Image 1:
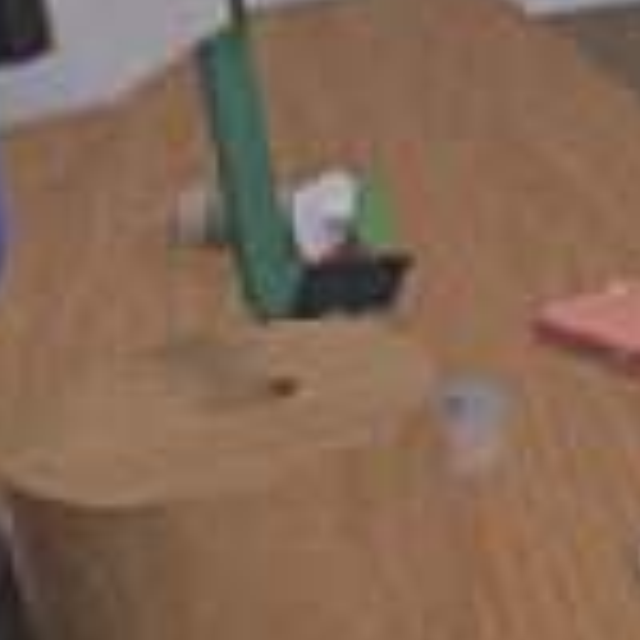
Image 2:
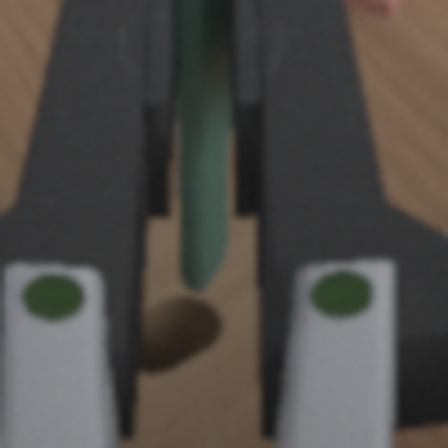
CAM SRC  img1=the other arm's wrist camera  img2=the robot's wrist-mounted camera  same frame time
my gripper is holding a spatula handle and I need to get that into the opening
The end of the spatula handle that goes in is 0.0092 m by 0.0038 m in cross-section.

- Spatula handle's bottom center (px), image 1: [274, 319]
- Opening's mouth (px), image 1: [246, 395]
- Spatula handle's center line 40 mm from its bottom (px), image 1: [228, 73]
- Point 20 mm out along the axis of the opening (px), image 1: [222, 278]
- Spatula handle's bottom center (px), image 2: [204, 279]
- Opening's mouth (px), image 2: [166, 335]
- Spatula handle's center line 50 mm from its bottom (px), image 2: [203, 92]
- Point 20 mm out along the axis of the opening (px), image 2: [163, 279]
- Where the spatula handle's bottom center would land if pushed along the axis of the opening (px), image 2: [203, 310]
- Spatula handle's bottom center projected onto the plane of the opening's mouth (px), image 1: [287, 384]

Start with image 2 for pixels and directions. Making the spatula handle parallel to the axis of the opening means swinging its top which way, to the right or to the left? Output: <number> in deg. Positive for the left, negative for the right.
0

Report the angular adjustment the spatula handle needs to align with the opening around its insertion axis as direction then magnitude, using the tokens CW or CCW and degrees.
CW 25

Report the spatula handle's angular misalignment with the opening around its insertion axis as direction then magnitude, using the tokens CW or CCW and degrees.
CCW 25

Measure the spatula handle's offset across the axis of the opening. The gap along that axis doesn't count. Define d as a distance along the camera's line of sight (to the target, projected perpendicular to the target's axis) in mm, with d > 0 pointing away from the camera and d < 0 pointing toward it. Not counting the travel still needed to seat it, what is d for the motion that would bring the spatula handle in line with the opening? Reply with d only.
-4.5

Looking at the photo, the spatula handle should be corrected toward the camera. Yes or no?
Yes
